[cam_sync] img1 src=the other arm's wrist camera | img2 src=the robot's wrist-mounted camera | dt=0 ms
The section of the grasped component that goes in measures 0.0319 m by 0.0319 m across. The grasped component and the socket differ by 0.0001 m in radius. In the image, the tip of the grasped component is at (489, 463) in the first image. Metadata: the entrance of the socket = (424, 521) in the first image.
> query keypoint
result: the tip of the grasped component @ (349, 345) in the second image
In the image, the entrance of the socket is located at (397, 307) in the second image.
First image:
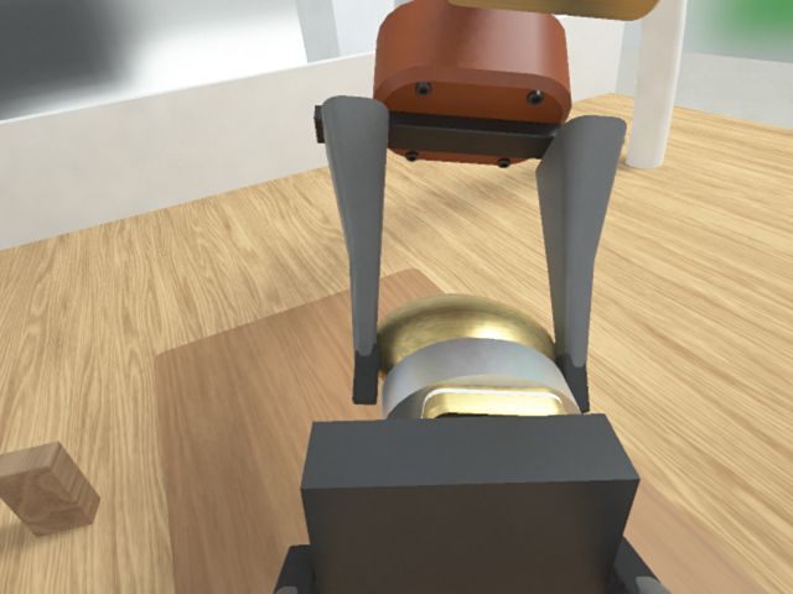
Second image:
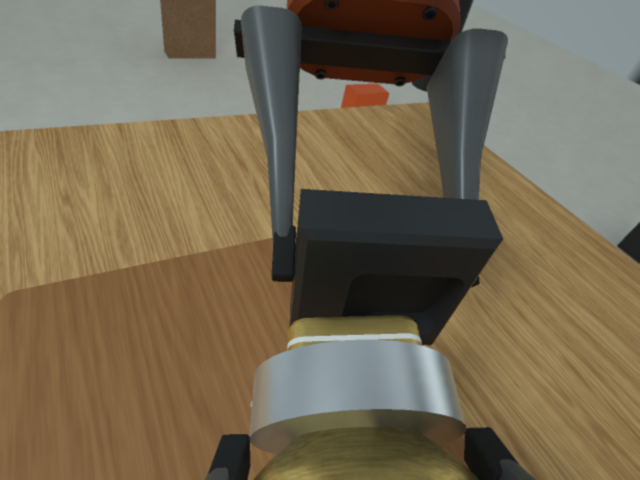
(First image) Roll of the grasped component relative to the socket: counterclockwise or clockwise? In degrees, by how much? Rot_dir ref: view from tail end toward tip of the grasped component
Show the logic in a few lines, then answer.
Across its tip, its midline runs from (424, 461) to (554, 466)
Matched to the socket, that would run from (423, 466) to (555, 461)
So it's rolled about 6° counterclockwise
Answer: counterclockwise, 6 degrees
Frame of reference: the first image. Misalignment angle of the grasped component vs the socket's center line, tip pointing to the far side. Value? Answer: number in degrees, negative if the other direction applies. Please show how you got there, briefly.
Tip at (489, 463)
50 mm back along its center line: (460, 340)
If it were straight, that would be at (461, 340)
The difference has a component of 0.1 px to the near side
At about 2.59 px/mm, that's 0.1 / 2.59 = 0.0 mm
Its tail end leans asin(0.0 / 50) = 0° that way
Answer: 0
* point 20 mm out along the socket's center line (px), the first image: (419, 448)
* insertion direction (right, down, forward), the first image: [0.01, 0.49, -0.87]
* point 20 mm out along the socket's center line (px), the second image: (409, 372)
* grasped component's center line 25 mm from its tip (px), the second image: (358, 446)
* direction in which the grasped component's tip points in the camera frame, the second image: [-0.04, -0.75, 0.66]
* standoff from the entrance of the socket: 13.4 mm
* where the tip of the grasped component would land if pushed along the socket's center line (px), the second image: (346, 303)
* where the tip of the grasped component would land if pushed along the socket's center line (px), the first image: (501, 514)
